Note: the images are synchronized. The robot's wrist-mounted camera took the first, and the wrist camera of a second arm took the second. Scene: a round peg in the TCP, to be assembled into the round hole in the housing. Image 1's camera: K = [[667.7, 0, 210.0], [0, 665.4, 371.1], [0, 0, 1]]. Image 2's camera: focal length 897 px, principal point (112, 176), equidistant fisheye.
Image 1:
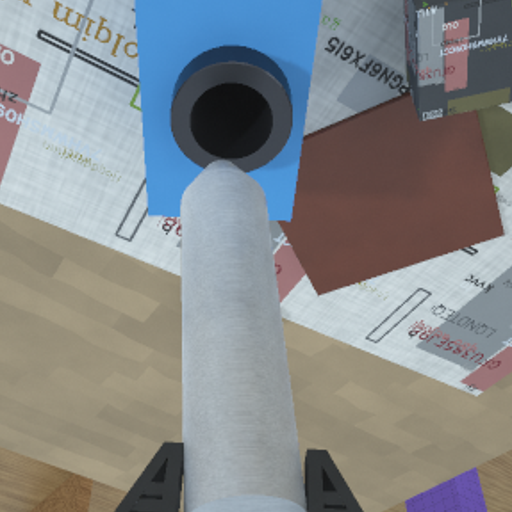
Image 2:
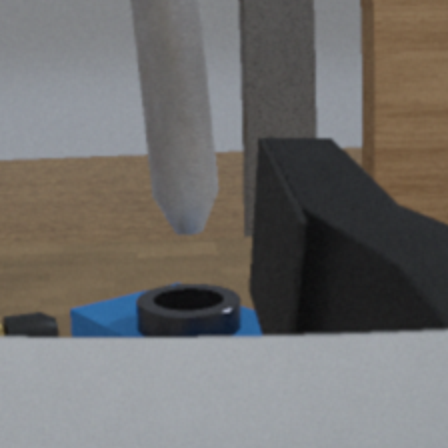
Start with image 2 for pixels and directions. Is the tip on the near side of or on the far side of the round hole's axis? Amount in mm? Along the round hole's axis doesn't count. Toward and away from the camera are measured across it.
3.1 mm to the far side
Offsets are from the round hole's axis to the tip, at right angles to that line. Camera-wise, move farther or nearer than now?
Nearer
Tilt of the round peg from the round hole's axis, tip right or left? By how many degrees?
4° right
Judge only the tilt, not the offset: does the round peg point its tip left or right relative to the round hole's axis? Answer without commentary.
right
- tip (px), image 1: (221, 174)
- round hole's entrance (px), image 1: (231, 122)
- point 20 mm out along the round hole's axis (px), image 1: (230, 158)
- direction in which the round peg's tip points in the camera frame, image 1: [-0.03, -0.80, 0.60]
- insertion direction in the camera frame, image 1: [0.03, -0.78, 0.63]
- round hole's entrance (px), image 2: (188, 299)
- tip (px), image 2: (189, 231)
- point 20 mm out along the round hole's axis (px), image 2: (187, 247)
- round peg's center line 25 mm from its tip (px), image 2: (182, 164)
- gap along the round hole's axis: 25.3 mm
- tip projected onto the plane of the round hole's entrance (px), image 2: (190, 296)
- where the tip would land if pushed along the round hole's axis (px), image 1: (222, 128)
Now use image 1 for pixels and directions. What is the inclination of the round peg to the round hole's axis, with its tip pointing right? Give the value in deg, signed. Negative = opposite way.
-4
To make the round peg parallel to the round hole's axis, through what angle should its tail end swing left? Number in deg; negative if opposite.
4
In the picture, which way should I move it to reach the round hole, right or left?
right
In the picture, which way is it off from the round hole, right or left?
left
